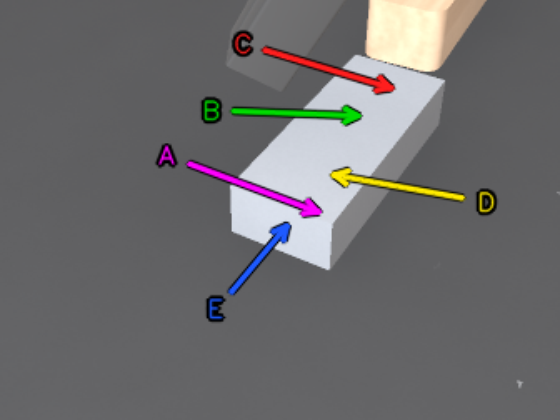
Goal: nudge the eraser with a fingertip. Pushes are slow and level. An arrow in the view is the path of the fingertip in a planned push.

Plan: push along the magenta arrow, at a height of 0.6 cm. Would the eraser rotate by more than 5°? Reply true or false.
true

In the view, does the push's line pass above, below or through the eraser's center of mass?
Below it

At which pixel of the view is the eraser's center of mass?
(343, 152)

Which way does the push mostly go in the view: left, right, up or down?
right

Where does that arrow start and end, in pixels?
From (189, 163) to (318, 212)
